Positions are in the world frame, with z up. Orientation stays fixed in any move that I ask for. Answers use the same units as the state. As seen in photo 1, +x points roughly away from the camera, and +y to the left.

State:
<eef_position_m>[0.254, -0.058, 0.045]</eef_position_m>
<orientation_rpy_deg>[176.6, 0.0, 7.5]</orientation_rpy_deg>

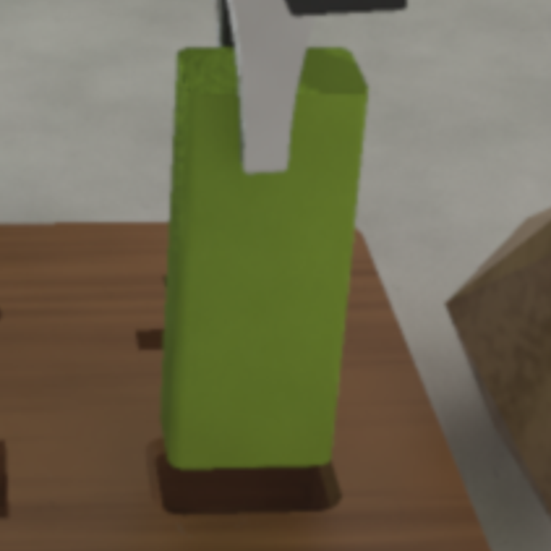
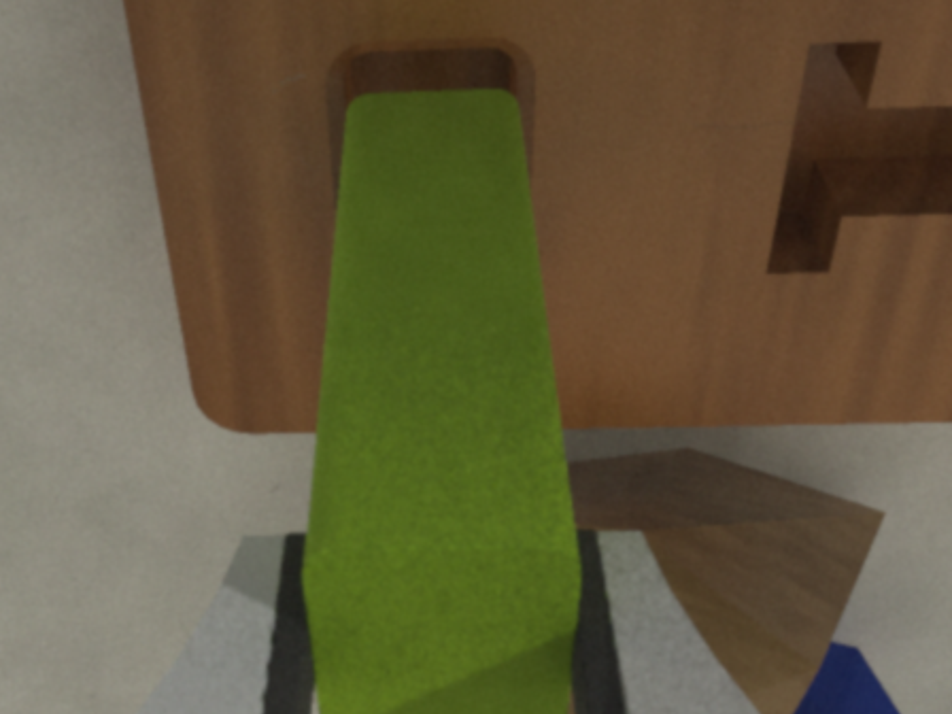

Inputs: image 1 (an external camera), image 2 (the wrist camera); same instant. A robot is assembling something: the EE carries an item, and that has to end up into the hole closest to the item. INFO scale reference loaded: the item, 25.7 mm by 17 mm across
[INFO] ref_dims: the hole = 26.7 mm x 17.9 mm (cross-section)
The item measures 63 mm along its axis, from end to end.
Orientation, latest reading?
[176.6, 0.0, 7.5]
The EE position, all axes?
[0.254, -0.058, 0.045]
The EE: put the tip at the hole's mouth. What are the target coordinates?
[0.254, -0.058, 0.038]
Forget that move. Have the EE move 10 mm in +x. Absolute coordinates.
[0.264, -0.058, 0.045]
